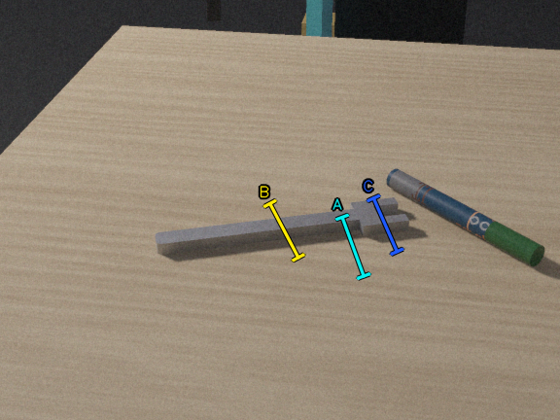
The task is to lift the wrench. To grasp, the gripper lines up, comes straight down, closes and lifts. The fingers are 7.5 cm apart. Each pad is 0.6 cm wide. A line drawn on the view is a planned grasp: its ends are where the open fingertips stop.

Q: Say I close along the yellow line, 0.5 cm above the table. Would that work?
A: Yes
